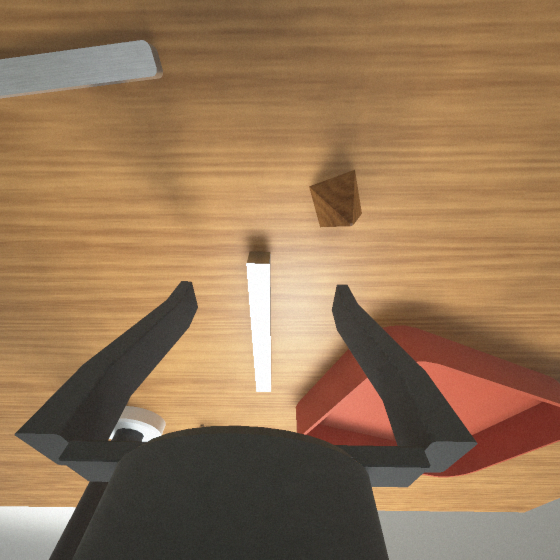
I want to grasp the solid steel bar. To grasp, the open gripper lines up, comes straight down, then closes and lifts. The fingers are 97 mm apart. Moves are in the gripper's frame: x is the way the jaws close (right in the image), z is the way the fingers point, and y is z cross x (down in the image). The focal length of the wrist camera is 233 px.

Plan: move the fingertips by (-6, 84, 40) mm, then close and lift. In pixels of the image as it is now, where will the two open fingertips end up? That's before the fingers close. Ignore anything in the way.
(216, 333) and (309, 335)

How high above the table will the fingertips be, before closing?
7 mm

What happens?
It's held firmly, and lifts cleanly.

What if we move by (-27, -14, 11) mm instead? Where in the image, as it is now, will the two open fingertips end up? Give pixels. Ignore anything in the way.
(157, 268) and (295, 271)

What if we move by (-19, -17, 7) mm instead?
(166, 268) and (308, 271)

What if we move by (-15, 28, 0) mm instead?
(182, 322) and (308, 325)

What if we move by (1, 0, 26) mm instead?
(206, 274) and (329, 277)
